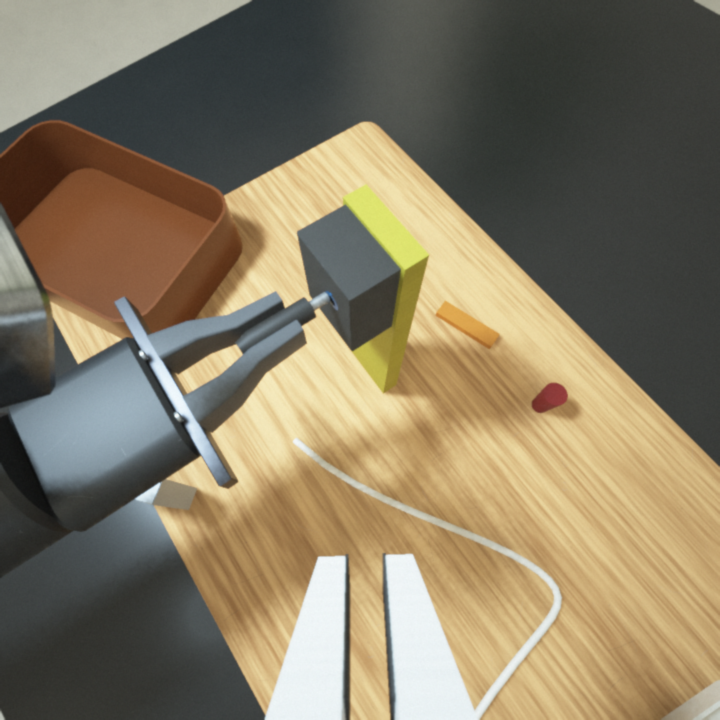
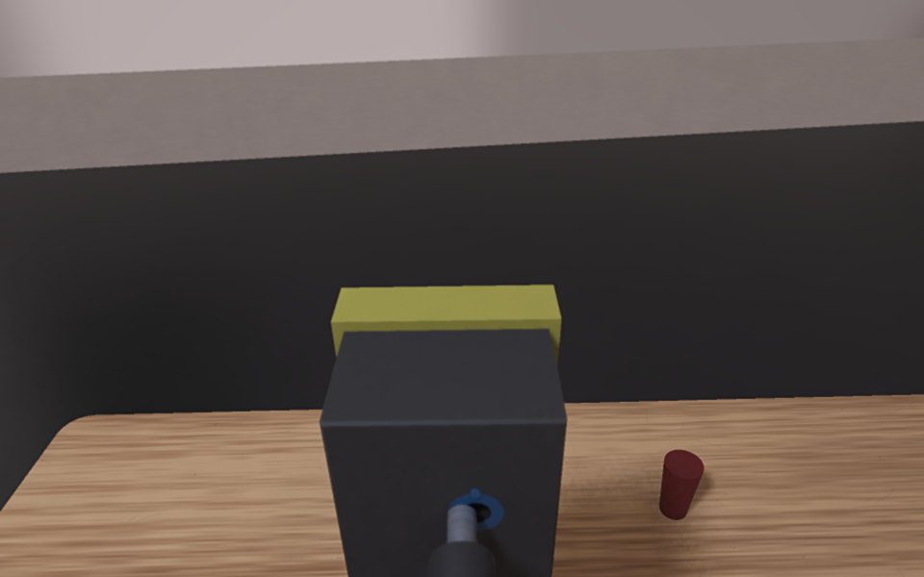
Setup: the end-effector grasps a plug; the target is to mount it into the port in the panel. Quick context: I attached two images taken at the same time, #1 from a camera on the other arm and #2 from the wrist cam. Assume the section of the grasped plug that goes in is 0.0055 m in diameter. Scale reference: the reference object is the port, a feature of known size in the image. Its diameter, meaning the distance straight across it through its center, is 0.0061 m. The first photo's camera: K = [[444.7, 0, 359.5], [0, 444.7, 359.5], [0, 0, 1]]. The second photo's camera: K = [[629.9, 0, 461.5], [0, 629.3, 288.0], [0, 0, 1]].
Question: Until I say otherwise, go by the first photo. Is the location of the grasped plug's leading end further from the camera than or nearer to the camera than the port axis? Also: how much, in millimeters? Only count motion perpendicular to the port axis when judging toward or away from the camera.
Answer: further, 0.5 mm

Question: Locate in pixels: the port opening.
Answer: (331, 300)

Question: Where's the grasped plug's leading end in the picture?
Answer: (328, 296)

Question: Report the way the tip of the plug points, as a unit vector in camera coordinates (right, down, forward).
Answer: [0.82, -0.53, 0.21]

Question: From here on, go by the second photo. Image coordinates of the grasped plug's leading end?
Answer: (462, 511)

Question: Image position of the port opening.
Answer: (475, 512)

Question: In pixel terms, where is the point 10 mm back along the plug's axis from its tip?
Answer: (462, 556)

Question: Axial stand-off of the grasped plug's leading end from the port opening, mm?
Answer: 0.1 mm

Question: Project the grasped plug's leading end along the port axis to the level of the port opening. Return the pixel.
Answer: (462, 510)

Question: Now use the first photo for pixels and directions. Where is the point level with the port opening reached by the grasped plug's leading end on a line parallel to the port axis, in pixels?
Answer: (328, 295)
